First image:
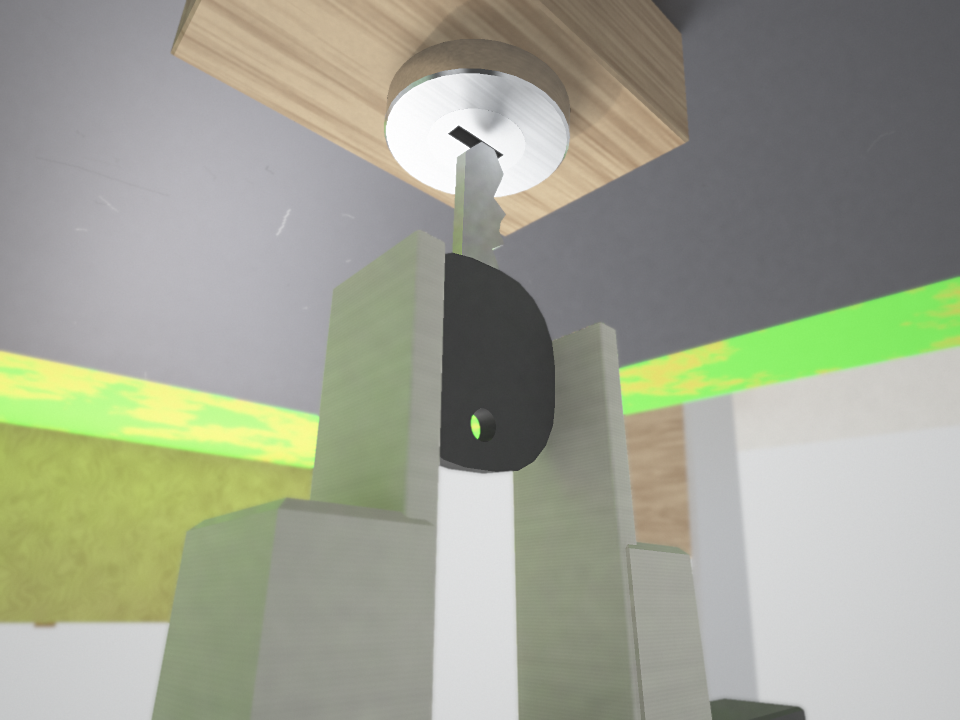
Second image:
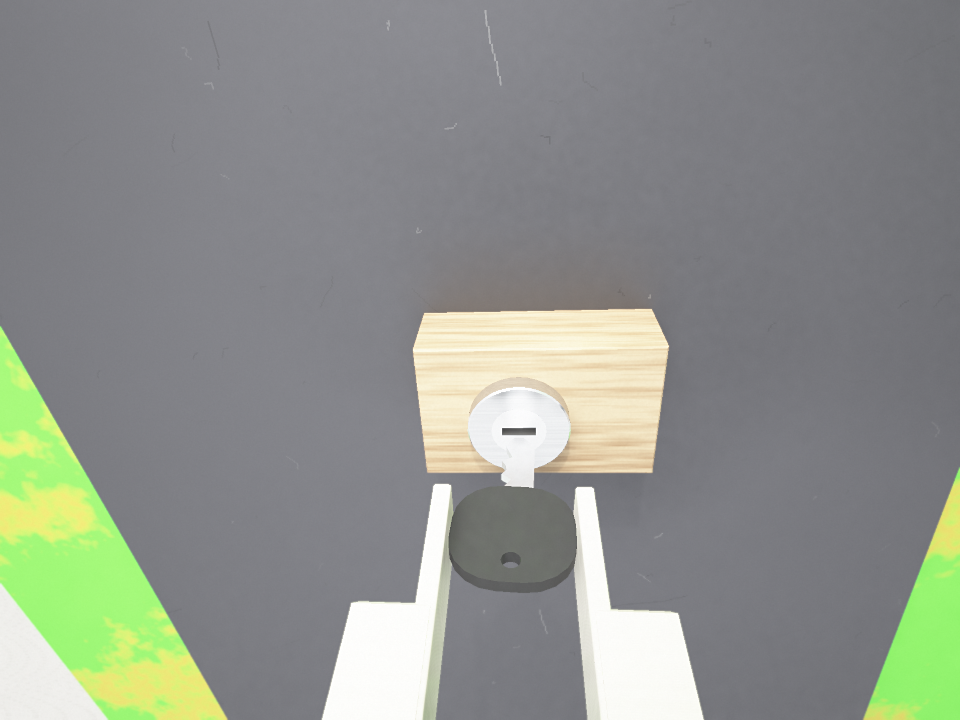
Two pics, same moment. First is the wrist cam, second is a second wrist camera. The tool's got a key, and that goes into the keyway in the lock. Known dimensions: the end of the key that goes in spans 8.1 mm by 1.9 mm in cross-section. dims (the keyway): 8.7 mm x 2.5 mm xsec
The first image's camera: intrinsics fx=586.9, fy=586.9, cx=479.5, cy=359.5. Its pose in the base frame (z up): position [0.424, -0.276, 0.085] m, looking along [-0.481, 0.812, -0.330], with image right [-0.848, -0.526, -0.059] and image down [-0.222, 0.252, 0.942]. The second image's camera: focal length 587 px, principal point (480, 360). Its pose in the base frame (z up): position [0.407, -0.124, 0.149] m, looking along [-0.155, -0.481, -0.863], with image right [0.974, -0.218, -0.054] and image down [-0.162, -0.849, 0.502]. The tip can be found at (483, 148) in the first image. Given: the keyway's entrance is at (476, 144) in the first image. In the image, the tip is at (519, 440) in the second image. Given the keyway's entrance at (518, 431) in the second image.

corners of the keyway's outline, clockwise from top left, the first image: (447, 133), (458, 124), (504, 154), (492, 162)
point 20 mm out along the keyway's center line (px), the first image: (467, 268)
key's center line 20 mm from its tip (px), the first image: (479, 278)
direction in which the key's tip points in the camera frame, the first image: [0.03, -0.95, 0.30]
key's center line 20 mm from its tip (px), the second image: (515, 495)
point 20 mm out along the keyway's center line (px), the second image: (519, 484)
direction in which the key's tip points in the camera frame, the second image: [0.10, -0.50, 0.86]
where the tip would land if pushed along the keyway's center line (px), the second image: (519, 436)
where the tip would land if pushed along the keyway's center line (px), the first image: (484, 138)

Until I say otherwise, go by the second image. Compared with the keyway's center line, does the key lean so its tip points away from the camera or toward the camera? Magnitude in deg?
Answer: 0°

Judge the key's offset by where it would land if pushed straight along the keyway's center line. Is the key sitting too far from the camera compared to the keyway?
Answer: Yes

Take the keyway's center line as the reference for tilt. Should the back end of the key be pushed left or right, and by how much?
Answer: Right, 3°

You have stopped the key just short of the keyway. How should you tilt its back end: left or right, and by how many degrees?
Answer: Right, 3°

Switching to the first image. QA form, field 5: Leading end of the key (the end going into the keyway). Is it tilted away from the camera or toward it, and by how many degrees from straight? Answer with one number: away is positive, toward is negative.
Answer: -2°

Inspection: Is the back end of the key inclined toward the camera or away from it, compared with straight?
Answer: The back end is inclined 2° away from the camera.
